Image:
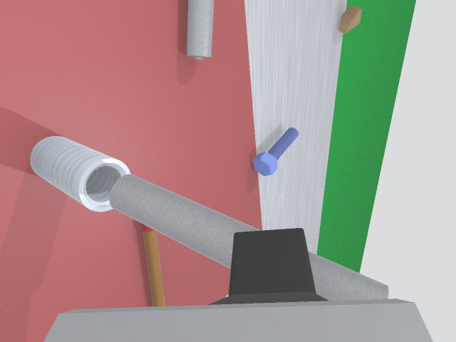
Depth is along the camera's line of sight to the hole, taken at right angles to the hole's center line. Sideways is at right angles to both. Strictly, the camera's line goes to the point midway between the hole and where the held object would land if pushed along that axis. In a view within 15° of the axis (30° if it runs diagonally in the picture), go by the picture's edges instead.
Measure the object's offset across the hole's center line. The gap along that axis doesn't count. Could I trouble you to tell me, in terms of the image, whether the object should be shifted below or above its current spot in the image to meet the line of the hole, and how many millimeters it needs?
Below, 1 mm
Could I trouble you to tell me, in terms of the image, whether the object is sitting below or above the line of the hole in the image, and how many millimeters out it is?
Above, 1 mm
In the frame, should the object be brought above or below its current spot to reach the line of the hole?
Below
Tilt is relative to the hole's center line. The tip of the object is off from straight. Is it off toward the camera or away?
toward
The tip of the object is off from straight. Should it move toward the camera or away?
away
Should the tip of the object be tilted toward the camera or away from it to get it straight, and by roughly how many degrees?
Away from the camera, 13°
